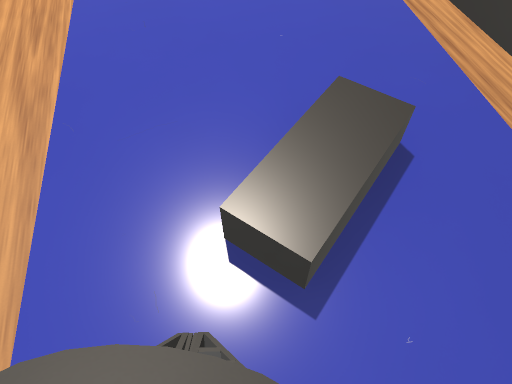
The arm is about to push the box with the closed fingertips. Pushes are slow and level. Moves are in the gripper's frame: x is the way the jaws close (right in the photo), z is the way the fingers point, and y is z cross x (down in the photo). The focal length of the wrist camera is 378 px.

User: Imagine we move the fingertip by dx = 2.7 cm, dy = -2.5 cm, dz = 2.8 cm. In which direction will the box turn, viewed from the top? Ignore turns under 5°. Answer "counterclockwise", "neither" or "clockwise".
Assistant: neither
